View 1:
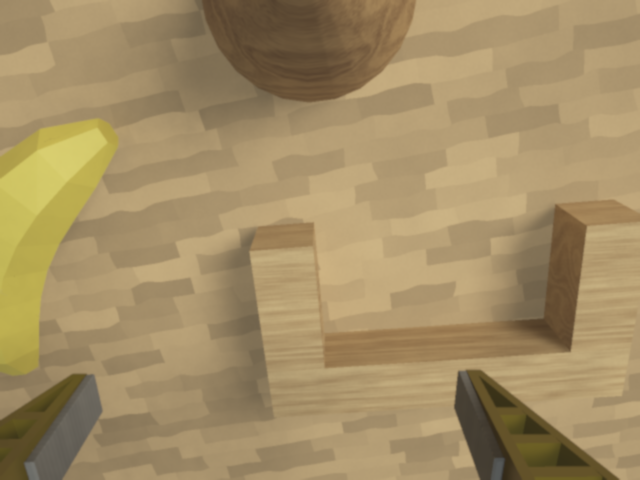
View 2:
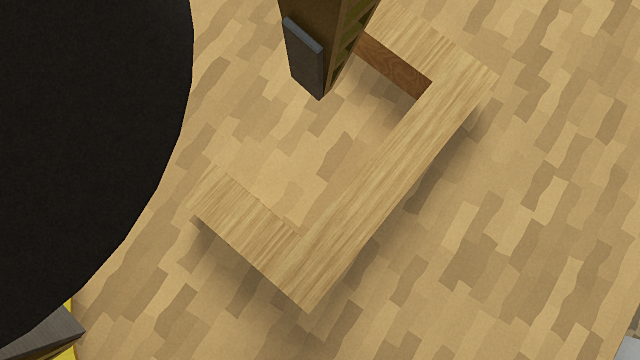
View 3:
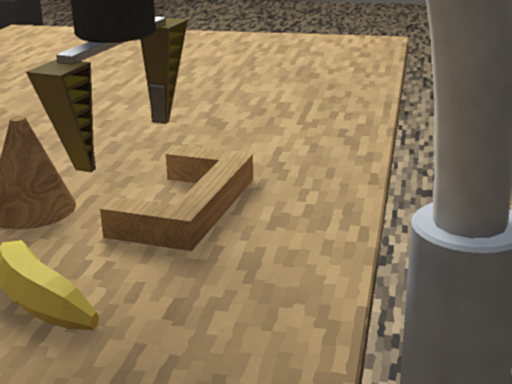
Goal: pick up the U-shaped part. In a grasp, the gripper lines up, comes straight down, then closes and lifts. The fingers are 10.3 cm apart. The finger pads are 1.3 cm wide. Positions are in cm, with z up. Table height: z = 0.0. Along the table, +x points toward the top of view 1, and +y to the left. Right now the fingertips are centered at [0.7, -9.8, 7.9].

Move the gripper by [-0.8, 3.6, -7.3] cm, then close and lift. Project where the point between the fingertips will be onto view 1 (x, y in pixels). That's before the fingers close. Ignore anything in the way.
[209, 294]

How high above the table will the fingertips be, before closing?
0.6 cm

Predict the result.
It's held firmly, and lifts cleanly.

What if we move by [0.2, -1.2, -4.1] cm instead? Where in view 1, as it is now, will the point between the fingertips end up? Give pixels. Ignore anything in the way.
[320, 313]

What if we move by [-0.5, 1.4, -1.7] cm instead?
[238, 367]
